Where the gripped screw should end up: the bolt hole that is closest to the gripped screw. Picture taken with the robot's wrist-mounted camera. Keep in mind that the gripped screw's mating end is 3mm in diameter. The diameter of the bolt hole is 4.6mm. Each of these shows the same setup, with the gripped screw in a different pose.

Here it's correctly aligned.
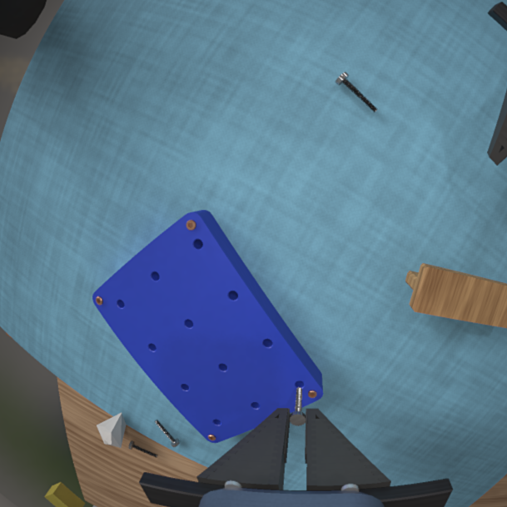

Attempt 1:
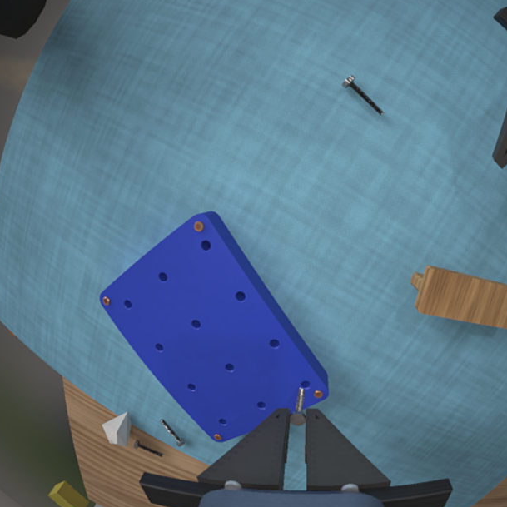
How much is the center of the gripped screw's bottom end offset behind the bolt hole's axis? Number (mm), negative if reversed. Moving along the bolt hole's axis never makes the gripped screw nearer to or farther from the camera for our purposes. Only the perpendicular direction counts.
-0.5
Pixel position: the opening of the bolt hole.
(305, 384)
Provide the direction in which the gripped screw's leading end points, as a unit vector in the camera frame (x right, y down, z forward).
[0.06, -0.25, 0.97]
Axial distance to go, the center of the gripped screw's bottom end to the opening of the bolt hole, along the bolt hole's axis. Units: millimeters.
5.4 mm

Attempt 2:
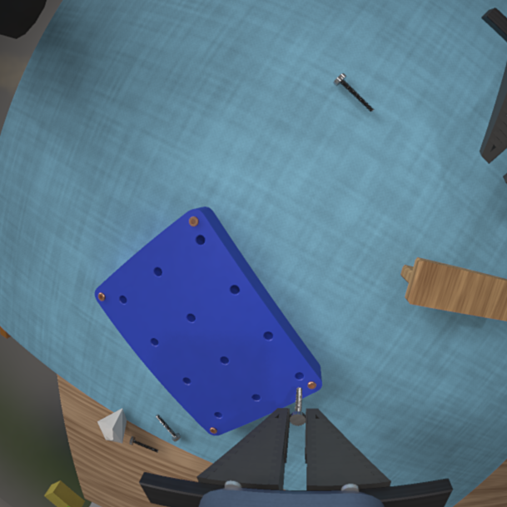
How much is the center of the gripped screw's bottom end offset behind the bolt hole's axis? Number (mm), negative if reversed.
1.1
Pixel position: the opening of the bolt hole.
(299, 376)
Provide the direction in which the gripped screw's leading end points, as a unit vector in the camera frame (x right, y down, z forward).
[0.00, -0.27, 0.96]
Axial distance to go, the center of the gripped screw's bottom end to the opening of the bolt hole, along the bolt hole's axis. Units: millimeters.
10.0 mm

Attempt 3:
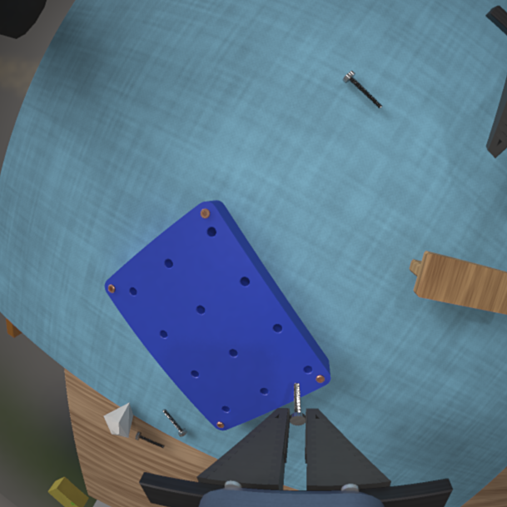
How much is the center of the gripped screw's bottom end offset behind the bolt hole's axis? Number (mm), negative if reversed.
1.6
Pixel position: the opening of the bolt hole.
(308, 369)
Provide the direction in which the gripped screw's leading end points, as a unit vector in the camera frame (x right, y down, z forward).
[-0.06, -0.42, 0.91]
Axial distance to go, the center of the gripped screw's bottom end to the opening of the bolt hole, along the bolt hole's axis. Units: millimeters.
11.8 mm

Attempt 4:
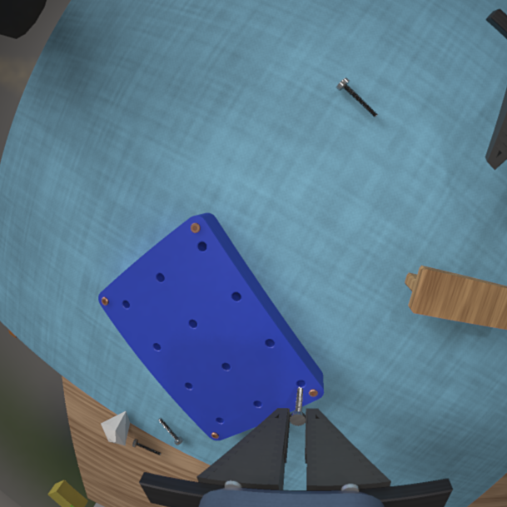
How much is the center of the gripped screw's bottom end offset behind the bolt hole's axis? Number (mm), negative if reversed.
-1.8
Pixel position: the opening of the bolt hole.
(301, 384)
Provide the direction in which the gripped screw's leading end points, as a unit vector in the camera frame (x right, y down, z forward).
[0.02, -0.27, 0.96]
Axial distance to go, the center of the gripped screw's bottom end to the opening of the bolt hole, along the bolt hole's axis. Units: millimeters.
7.3 mm

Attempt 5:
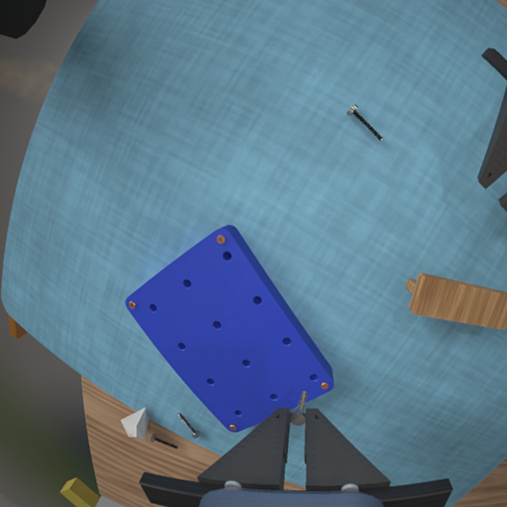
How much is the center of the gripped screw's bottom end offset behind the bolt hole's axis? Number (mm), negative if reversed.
-7.8
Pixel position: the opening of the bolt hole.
(313, 377)
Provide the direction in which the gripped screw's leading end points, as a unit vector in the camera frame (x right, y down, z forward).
[0.12, -0.16, 0.98]
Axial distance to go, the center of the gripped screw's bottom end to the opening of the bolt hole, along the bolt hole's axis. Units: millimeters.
25.5 mm

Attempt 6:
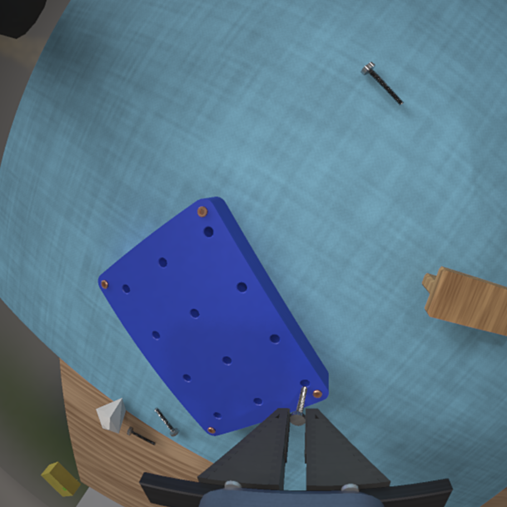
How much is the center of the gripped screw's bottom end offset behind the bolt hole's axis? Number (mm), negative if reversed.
2.8
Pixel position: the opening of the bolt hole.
(305, 383)
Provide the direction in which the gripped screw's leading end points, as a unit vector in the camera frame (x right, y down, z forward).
[0.11, -0.31, 0.94]
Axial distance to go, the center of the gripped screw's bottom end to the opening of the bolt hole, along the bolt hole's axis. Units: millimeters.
0.2 mm

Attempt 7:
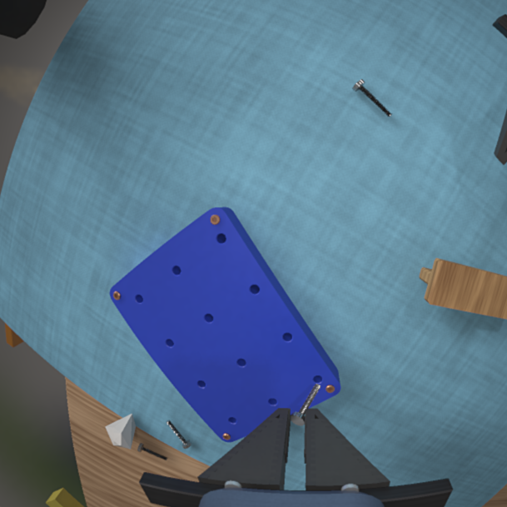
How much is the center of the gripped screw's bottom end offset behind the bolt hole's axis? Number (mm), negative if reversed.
-2.0
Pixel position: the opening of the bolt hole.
(317, 379)
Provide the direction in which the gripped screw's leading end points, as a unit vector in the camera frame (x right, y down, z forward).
[0.41, -0.43, 0.81]
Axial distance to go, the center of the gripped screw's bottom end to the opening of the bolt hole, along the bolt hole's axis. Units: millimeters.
8.8 mm
